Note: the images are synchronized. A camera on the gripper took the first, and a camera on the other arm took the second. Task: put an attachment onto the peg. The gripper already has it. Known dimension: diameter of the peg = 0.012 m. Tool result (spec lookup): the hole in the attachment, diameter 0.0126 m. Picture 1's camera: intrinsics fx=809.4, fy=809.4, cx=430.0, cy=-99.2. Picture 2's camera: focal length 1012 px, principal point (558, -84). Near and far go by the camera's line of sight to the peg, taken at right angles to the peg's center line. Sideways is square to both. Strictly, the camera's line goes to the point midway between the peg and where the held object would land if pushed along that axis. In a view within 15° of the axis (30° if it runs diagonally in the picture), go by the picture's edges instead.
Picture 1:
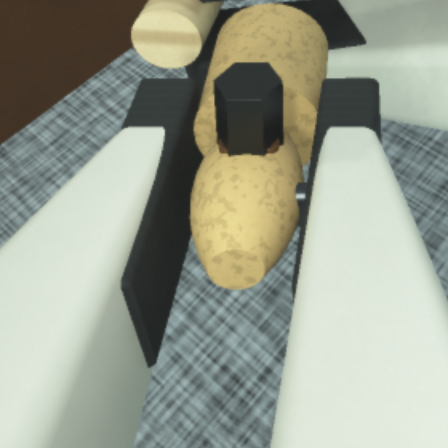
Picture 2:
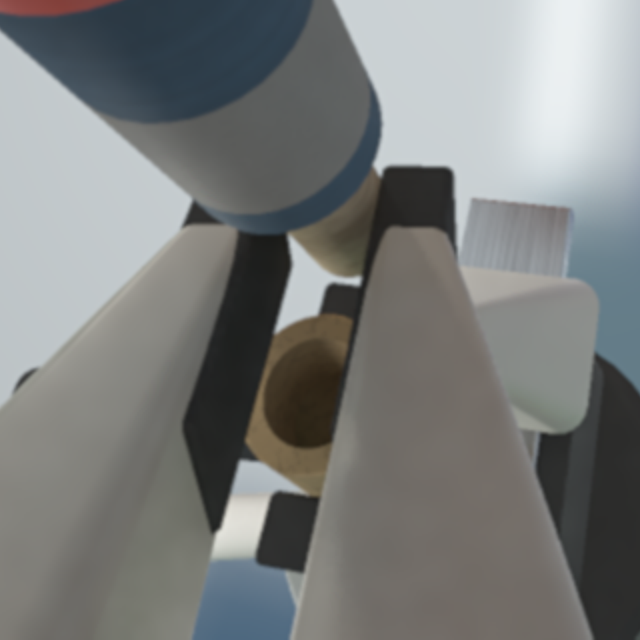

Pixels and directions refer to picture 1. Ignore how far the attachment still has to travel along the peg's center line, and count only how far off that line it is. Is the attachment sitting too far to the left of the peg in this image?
No
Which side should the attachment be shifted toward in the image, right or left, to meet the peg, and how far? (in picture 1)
Left, 16.7 mm
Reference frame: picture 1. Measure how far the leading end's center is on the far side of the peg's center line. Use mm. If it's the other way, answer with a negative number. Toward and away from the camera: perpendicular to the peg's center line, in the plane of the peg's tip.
-8.8
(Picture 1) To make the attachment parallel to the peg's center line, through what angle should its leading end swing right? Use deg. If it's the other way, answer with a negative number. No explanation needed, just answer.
6
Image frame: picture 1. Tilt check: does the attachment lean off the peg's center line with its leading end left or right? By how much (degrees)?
Left, 6°
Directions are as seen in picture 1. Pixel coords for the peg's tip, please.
(166, 39)
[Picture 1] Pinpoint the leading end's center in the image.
(272, 48)
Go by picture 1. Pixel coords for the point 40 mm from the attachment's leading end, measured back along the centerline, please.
(239, 247)
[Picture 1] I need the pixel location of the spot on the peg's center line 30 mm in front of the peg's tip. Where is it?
(96, 166)
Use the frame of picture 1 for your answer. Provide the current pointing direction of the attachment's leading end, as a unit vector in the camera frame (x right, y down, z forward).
[-0.07, -0.44, 0.89]
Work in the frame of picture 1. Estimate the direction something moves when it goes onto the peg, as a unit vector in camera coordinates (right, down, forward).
[0.02, -0.42, 0.91]
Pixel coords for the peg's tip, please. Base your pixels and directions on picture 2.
(354, 229)
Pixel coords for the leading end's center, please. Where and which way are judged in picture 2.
(314, 391)
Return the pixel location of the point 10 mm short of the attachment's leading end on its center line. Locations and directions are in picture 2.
(331, 409)
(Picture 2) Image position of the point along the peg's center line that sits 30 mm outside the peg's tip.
(391, 280)
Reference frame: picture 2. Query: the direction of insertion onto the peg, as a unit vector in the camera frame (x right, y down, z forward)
[-0.02, -0.52, -0.85]
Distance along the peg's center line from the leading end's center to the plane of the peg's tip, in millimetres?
3.1 mm
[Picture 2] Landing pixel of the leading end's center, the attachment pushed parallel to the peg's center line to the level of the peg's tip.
(308, 388)
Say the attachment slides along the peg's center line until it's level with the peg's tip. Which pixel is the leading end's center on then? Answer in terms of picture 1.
(276, 38)
